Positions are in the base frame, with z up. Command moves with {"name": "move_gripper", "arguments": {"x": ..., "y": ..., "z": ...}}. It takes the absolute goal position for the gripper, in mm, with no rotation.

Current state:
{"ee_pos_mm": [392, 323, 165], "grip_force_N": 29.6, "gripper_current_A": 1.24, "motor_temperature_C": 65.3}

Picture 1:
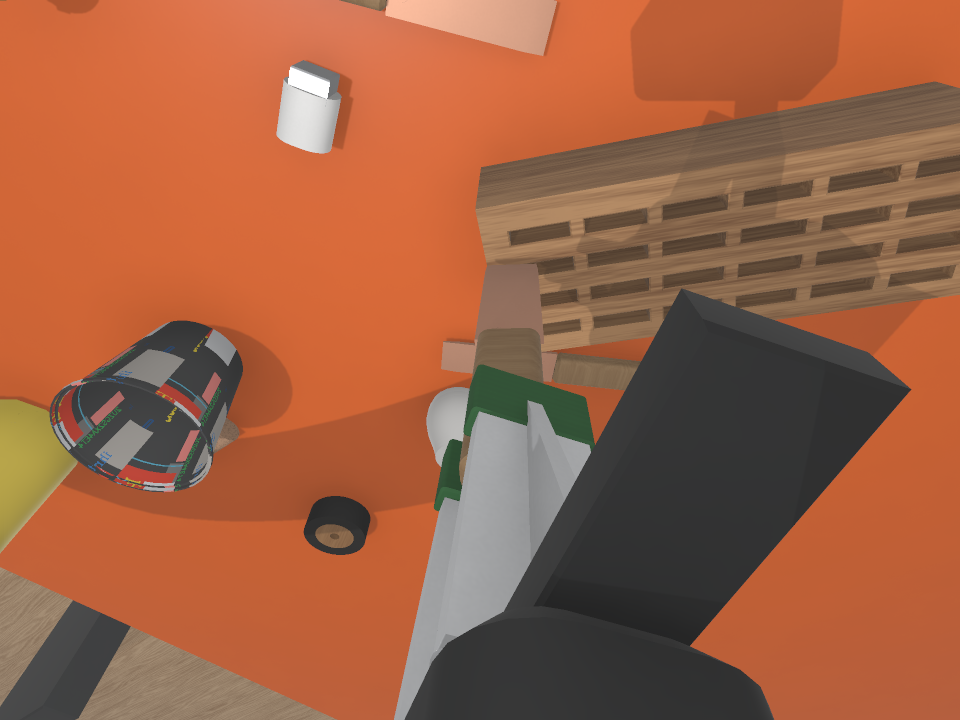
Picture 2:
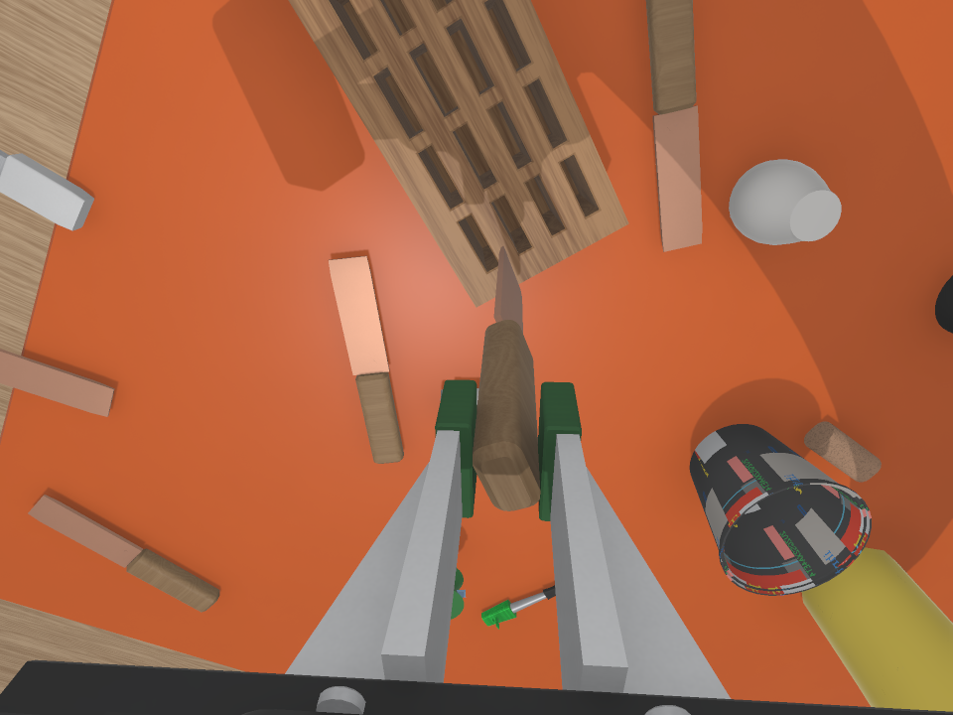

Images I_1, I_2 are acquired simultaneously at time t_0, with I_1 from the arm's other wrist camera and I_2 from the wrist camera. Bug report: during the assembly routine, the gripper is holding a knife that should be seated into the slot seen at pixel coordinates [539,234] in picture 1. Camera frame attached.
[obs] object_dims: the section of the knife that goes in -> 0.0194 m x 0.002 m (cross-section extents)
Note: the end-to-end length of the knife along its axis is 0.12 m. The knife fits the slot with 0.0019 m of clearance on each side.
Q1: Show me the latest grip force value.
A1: 29.6 N
